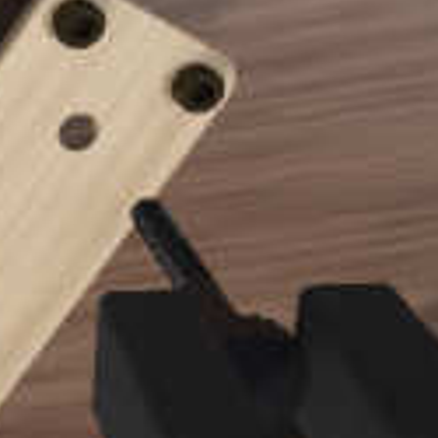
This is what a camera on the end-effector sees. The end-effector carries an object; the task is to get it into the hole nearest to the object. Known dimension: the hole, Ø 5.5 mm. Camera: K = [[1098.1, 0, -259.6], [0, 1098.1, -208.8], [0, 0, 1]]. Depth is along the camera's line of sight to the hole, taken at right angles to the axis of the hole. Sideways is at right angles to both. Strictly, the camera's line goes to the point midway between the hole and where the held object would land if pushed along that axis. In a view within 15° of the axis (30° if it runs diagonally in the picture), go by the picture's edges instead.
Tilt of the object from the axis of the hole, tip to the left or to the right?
right
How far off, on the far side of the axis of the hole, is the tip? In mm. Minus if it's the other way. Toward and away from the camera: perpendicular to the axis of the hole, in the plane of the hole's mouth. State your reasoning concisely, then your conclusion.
Tip at (147, 212), hole at (78, 132)
Gap along the axis ≈ 19.0 mm
Pushed straight in, it lands at (80, 120)
Its miss has a component of 8.4 px nearer to the camera
Scale that way ≈ 6.58 px/mm
Offset = 8.4 / 6.58 = 1.3 mm
Final answer: -1.3
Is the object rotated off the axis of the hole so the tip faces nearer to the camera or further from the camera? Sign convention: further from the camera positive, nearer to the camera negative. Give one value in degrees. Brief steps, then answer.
Tip at (147, 212)
20 mm back along its center line: (225, 331)
If it were straight, that would be at (241, 343)
The difference has a component of 17.5 px nearer to the camera
At about 8.31 px/mm, that's 17.5 / 8.31 = 2.1 mm
Its rear end leans asin(2.1 / 20) = 6° that way, so its tip points further from the camera
Final answer: 6
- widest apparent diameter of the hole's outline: 43 px
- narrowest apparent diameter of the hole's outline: 36 px
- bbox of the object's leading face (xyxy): [129, 196, 164, 228]
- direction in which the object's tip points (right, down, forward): [-0.01, -0.19, 0.98]
